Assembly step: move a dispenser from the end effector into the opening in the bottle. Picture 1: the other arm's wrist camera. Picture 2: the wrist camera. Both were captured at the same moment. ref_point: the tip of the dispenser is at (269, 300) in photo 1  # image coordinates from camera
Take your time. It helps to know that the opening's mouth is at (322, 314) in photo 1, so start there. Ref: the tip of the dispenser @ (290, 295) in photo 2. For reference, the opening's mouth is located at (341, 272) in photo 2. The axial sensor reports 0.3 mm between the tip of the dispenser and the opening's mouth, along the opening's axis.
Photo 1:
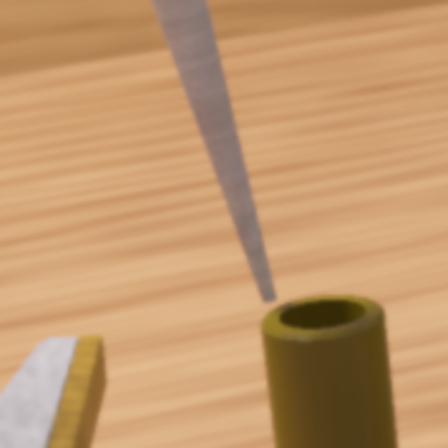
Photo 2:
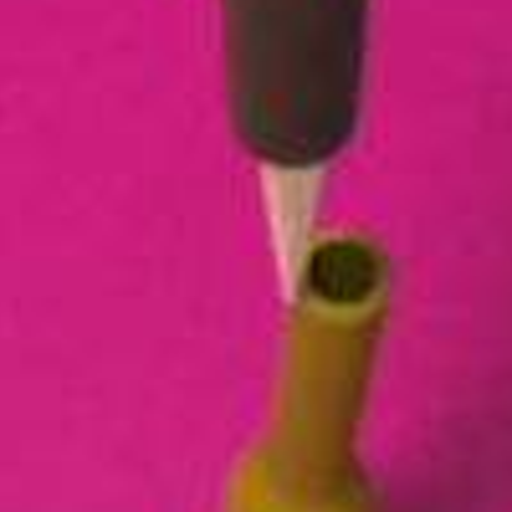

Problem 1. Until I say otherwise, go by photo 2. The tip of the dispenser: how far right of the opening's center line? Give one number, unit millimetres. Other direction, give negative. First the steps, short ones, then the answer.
Leading end at (290, 295), opening at (341, 272)
Gap along the axis ≈ 0.3 mm
Pushed straight in, it lands at (290, 296)
Its miss has a component of 46.6 px left
Scale that way ≈ 8.9 px/mm
Offset = 46.6 / 8.9 = 5.2 mm
=> -5.2
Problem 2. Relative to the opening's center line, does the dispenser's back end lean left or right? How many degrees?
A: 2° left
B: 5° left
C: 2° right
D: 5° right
A
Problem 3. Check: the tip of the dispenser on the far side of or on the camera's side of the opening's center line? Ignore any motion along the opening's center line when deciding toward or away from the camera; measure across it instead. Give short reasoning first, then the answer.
Photo 2: leading end at (290, 295), opening at (341, 272)
Photo 1: leading end at (269, 300), opening at (322, 314)
Let g be the gap along the axis, d the offset away from photo 2's camera, and s the offset to the right in photo 2
s ≈ -5.2 mm
In photo 2 it looks -3.6 mm out along the axis: 0.47 g + 0.88 d + 0.02 s = -3.6
In photo 1 it looks 1.8 mm out along the axis: 0.94 g + 0.05 d - 0.33 s = 1.8
Solving: g = 0.3 mm, d = -4.1 mm
=> Camera's side
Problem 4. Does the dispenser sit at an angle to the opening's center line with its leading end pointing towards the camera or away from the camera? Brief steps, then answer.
If it were straight, the dispenser would be seen about 27° from end-on
It's seen about 18° from end-on
Its back end leans 27 - 18 = 9° towards the camera, so its leading end points away from the camera
=> Away
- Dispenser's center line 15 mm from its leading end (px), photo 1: (225, 153)
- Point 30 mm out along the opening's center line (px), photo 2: (369, 130)
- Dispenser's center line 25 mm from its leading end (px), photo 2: (291, 215)
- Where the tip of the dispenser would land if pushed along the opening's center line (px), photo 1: (270, 303)
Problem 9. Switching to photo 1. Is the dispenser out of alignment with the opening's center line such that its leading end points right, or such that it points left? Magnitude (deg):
10° right
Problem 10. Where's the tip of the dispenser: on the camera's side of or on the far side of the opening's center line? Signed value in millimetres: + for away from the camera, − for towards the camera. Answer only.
4.7
